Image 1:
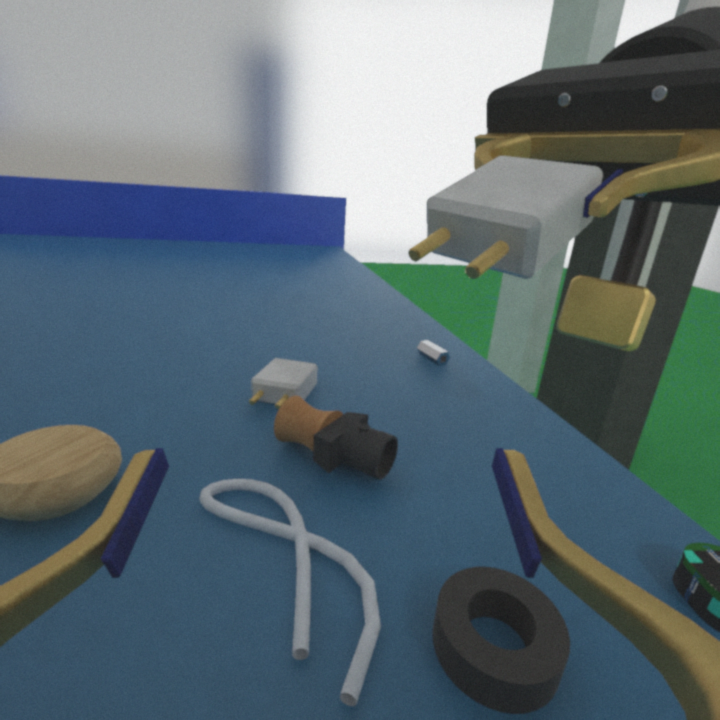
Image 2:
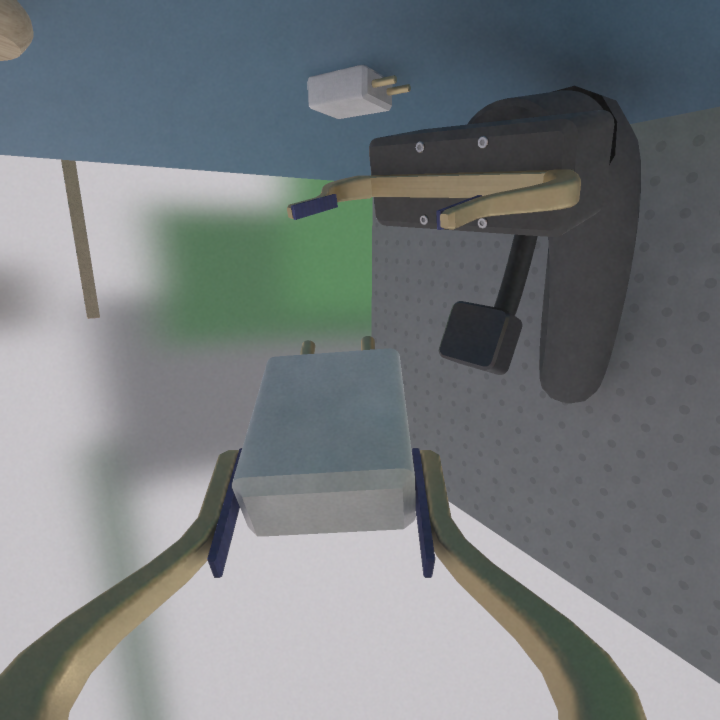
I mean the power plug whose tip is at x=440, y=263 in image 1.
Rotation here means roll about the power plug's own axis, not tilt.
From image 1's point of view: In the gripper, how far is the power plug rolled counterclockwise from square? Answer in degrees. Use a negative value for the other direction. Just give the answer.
-5

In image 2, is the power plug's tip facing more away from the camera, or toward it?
Away

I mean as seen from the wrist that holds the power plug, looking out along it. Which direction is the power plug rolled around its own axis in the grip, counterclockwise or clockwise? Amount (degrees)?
Counterclockwise, 5°

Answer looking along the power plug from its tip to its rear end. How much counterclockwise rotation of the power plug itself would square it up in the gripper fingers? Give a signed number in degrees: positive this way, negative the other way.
5

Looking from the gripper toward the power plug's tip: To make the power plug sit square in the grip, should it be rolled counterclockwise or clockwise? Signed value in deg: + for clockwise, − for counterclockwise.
5
